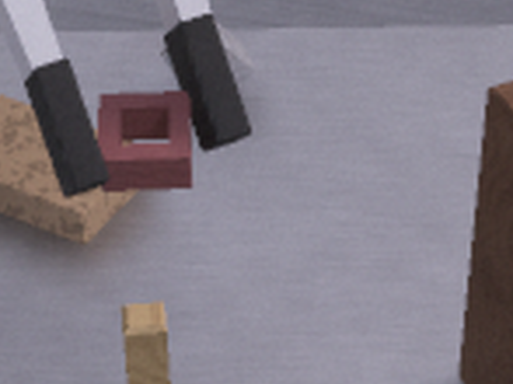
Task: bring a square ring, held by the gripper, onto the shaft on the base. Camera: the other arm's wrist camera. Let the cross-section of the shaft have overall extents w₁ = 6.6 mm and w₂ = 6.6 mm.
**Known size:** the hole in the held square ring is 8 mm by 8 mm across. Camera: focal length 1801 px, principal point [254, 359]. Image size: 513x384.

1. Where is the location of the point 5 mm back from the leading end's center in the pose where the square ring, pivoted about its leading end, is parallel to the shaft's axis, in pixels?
[145, 133]
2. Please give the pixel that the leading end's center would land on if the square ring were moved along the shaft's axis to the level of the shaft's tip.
[148, 175]
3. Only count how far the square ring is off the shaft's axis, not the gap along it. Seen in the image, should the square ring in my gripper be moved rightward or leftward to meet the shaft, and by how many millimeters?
Leftward, 2.3 mm
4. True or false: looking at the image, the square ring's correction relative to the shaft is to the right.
False
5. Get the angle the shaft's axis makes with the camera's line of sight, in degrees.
46°
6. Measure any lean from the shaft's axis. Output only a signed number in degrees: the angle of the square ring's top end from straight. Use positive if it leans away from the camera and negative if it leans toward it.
-8
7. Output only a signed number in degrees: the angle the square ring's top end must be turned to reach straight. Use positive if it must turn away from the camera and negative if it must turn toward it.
8
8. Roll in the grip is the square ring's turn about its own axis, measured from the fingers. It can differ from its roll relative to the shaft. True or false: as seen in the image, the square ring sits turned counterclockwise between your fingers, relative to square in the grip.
False
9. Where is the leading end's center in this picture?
[147, 157]
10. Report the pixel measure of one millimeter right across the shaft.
6.5
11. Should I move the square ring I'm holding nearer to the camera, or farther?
I should move it nearer.
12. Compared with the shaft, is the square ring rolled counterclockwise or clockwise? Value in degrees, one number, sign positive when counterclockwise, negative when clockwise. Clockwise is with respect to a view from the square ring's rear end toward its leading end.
-4
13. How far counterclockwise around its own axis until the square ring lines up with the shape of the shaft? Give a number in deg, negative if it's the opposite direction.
4
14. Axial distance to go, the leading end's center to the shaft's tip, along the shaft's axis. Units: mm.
3.8 mm
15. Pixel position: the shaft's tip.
[143, 314]
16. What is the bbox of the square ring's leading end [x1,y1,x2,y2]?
[101, 123, 193, 193]
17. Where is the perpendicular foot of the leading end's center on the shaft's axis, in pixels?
[142, 296]
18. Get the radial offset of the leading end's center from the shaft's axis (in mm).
33.4 mm
